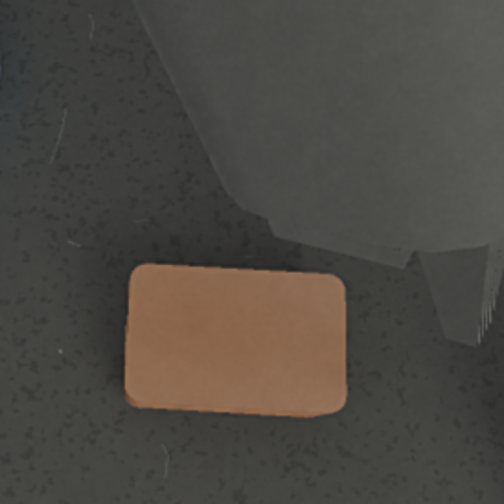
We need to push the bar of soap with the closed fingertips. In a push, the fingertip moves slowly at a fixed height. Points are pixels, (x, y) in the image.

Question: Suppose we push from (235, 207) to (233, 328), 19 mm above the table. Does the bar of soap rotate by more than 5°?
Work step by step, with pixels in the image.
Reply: In the image, it goes mostly down.
The center of mass is at (229, 342). Projected to the push's height, it's at (233, 339).
The push's line passes through the center of mass.
Pushing down, through the center of mass, slides it with almost no turn.
Answer: No
